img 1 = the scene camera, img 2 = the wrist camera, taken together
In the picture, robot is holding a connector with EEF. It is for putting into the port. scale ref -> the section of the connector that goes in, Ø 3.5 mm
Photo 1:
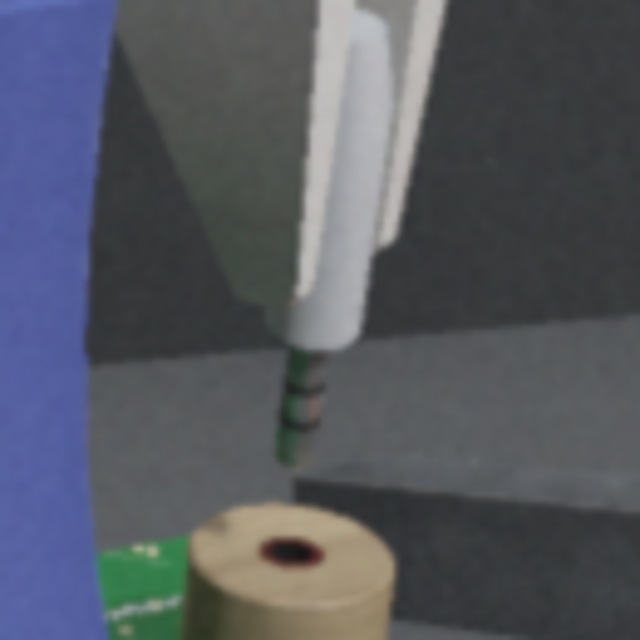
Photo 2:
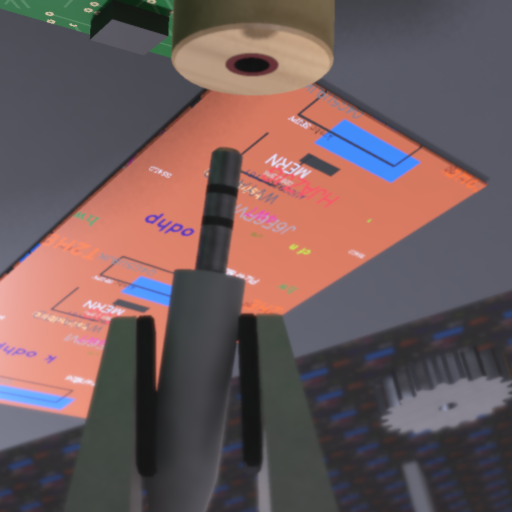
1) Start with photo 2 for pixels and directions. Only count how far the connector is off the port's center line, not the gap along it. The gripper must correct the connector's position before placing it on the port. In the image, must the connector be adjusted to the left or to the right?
To the right

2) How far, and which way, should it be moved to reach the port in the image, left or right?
2.3 mm right

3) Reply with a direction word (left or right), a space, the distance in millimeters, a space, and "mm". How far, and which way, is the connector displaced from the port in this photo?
left 2.3 mm

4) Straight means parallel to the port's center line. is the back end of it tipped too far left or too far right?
left

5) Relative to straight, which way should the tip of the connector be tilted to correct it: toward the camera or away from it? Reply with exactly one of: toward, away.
away

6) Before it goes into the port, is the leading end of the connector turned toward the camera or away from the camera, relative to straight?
toward
